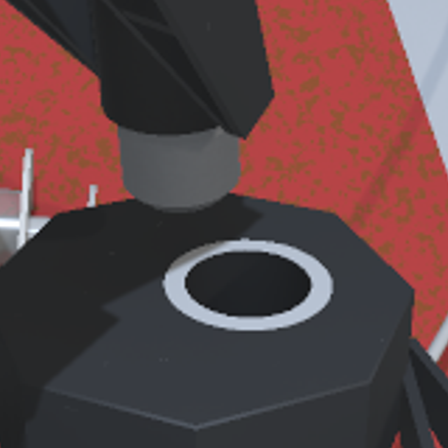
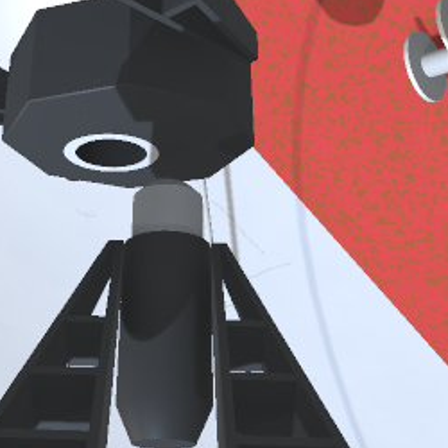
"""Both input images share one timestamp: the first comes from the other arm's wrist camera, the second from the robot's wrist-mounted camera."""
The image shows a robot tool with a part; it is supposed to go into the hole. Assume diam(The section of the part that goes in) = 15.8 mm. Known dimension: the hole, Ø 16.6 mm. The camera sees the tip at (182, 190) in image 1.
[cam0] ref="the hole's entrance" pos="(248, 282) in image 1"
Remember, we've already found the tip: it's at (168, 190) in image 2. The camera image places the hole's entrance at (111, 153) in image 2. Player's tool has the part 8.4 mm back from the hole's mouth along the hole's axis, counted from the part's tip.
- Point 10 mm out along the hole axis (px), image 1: (249, 215)
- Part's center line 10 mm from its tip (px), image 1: (177, 125)
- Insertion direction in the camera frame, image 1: [0.00, 0.88, 0.47]
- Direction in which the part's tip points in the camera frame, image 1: [0.05, 0.84, 0.54]
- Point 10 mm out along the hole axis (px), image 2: (109, 194)
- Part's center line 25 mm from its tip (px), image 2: (166, 296)
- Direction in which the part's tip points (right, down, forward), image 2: [0.02, -0.85, 0.53]
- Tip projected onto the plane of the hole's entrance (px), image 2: (168, 156)
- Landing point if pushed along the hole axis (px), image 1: (182, 243)
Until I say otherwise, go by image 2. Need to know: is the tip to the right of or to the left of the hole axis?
Right
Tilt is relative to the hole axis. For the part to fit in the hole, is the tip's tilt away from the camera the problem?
Yes
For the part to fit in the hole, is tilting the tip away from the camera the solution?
No
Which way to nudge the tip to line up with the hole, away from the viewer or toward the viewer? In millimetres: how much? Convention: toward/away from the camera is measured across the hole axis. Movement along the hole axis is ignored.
Toward, 1.0 mm
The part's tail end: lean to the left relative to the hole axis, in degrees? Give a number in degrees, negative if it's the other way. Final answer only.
1
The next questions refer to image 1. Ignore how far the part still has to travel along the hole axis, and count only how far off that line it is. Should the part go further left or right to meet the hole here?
right
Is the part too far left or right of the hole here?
left
